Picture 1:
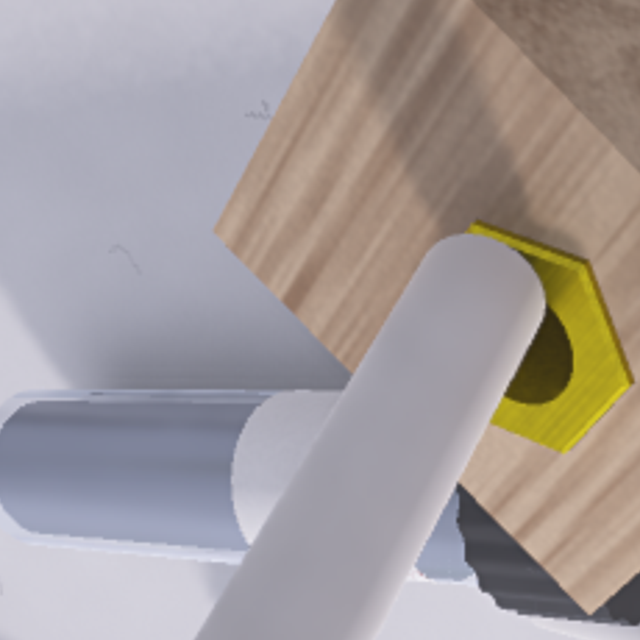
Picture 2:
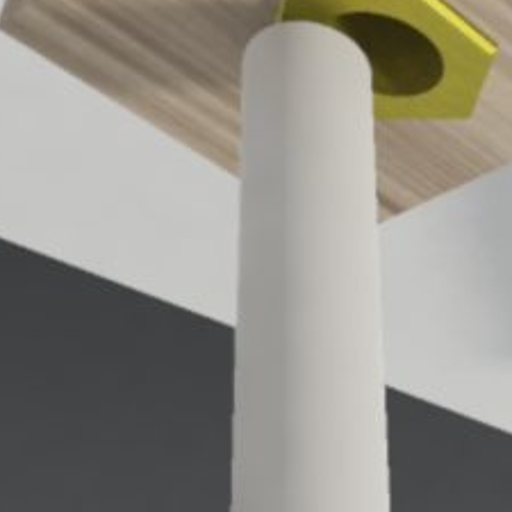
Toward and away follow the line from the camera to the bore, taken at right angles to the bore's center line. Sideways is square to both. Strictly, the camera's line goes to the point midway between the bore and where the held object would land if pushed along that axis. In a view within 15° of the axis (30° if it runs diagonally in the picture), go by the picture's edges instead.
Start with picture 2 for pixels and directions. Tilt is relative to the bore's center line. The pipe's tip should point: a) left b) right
b
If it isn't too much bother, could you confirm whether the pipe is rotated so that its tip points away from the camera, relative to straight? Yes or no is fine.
Yes
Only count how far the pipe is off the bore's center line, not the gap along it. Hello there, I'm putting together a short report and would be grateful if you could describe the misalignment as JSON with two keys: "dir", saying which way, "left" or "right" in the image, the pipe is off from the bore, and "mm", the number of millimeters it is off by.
{"dir": "left", "mm": 5.0}
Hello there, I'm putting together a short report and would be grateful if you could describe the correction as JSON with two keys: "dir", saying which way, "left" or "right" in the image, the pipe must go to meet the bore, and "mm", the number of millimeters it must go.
{"dir": "right", "mm": 5.0}
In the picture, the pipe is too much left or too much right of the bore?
Too much left
